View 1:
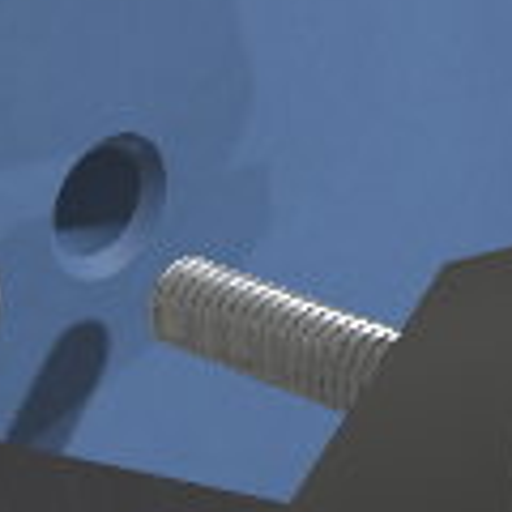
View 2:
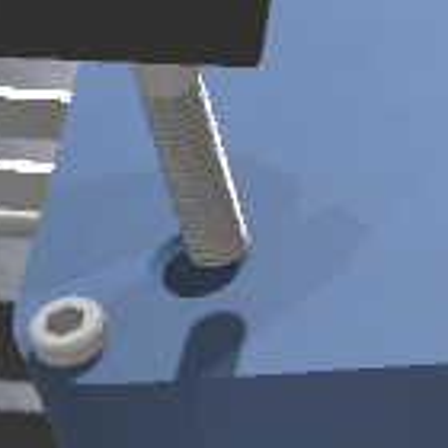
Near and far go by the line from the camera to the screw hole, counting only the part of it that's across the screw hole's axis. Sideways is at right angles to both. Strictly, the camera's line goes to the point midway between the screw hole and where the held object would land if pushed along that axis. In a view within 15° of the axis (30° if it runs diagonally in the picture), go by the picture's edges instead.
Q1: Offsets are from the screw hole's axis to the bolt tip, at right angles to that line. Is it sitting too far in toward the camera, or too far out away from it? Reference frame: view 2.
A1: Too far in toward the camera
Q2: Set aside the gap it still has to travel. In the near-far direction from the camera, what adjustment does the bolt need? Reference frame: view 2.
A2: Move it farther from the camera.
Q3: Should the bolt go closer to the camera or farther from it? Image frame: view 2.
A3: Farther
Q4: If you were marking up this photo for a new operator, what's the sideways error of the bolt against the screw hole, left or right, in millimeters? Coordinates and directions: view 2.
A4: Right, 1.9 mm
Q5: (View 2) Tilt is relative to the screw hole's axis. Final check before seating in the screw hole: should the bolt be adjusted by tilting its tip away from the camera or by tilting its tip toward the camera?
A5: It should be adjusted by tilting its tip 2° away from the camera.
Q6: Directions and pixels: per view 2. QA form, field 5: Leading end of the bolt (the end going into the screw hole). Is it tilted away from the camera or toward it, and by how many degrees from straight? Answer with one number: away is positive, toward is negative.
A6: -2°
